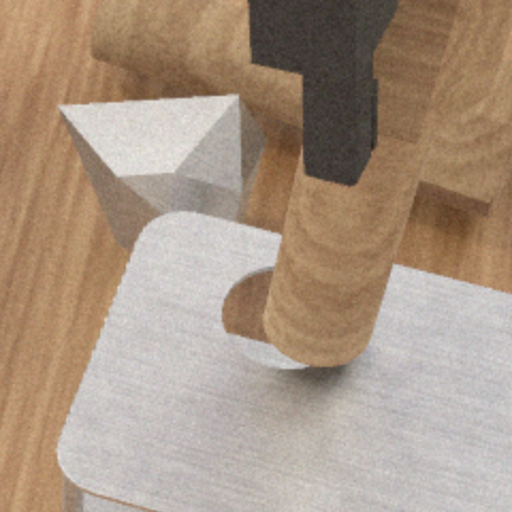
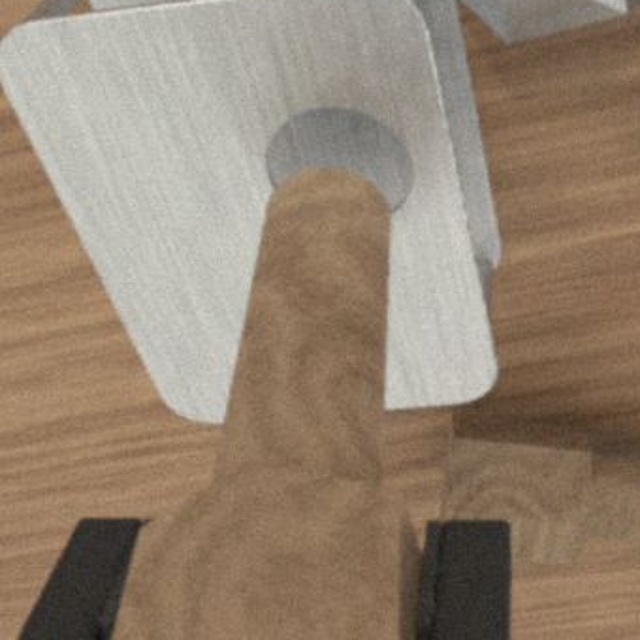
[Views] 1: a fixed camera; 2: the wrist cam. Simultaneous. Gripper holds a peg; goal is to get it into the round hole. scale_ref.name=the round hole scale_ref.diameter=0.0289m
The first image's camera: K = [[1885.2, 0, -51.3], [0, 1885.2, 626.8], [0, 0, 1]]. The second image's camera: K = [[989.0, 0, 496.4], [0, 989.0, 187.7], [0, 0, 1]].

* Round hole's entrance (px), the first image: [285, 316]
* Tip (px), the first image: [317, 324]
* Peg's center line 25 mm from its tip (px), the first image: [338, 247]
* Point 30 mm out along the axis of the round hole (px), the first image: [302, 232]
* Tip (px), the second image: [328, 218]
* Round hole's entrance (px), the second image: [339, 170]
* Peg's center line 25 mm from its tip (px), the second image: [318, 305]
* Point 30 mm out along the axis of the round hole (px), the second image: [313, 271]
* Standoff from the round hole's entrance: 5 mm
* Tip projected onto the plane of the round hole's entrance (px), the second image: [332, 203]
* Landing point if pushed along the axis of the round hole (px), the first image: [314, 337]
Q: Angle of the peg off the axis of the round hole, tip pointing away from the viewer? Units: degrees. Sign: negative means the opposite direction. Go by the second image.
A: +1
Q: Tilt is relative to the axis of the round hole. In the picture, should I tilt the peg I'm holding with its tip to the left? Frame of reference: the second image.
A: No
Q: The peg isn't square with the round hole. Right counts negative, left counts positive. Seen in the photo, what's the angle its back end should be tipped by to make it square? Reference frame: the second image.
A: 5°
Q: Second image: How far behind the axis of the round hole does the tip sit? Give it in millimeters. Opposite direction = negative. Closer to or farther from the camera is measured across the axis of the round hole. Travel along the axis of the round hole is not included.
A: +9
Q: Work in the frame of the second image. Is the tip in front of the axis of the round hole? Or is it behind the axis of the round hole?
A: Behind
